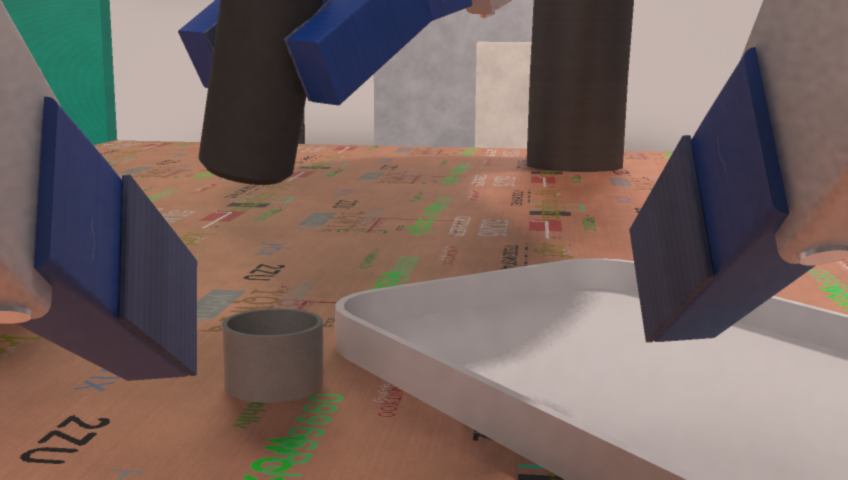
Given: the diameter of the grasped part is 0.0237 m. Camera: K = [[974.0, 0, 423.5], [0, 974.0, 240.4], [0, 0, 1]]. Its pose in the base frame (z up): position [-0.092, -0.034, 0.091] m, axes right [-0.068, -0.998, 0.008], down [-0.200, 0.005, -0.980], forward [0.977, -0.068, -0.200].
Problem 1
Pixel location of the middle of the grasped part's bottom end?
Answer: (245, 171)
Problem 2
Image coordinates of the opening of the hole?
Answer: (272, 321)
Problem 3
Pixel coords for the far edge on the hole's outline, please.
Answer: (271, 309)
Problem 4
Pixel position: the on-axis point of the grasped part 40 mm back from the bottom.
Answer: (270, 12)
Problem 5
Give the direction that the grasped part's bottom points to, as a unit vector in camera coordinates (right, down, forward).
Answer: [-0.21, 0.92, 0.32]
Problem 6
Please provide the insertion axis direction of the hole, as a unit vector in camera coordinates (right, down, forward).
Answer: [-0.01, 0.98, 0.20]
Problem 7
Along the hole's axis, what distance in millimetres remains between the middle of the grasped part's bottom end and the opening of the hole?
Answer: 41 mm
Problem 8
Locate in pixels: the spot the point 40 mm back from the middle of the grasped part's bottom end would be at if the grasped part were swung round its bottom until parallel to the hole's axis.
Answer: (240, 7)
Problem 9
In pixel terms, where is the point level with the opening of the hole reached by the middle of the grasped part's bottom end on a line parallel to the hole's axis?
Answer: (249, 329)
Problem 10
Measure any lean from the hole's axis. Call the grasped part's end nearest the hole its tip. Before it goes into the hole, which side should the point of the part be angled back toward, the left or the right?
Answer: It should be angled back toward the right.
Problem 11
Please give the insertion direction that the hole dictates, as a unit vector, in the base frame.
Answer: [0.00, 0.00, -1.00]
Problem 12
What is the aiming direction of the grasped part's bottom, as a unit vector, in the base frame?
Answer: [0.14, 0.19, -0.97]
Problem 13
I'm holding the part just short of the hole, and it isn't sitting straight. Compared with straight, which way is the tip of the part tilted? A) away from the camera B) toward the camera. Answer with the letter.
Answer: A
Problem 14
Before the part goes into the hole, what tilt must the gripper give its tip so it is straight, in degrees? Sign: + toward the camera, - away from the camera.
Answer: +9°
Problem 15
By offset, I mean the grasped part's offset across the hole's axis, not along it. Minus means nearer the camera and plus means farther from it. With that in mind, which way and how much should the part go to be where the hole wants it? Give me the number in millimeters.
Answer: +7 mm
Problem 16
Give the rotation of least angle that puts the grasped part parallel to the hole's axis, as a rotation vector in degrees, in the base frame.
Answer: [-11, 8, 0]
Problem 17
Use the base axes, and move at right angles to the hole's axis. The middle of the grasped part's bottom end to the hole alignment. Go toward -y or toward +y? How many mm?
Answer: -y, 5 mm
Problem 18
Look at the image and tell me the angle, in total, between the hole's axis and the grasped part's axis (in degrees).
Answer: 14°
